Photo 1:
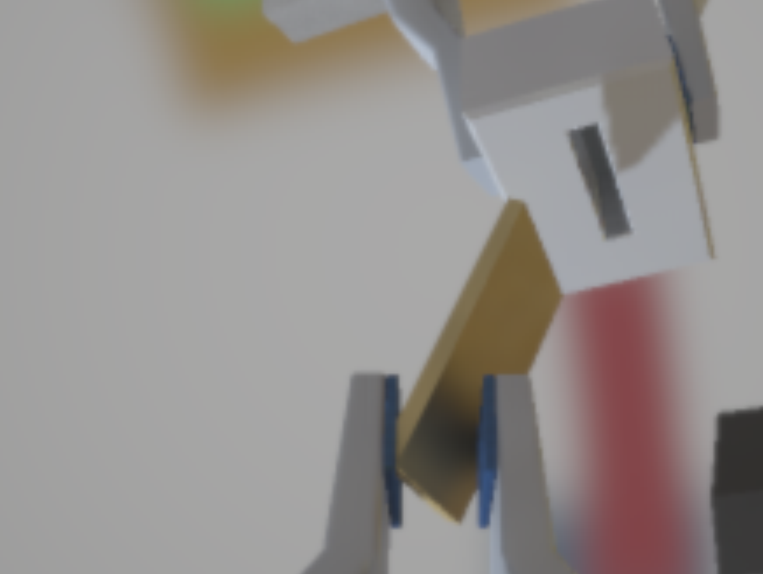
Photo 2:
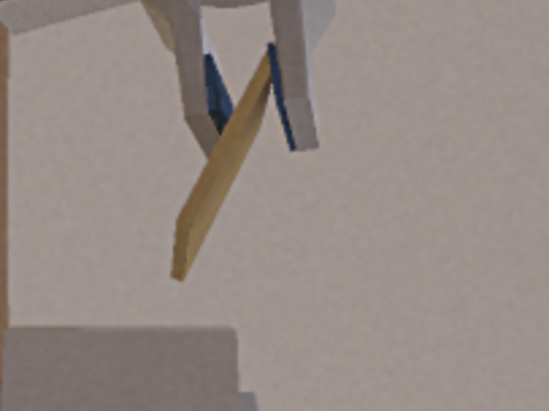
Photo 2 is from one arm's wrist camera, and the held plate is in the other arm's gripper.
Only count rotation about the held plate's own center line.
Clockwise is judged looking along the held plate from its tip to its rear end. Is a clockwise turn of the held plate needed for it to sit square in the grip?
no

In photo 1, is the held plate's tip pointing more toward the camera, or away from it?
away

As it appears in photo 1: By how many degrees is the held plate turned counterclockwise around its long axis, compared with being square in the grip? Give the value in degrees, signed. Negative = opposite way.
21

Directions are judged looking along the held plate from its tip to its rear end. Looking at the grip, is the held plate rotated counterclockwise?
no
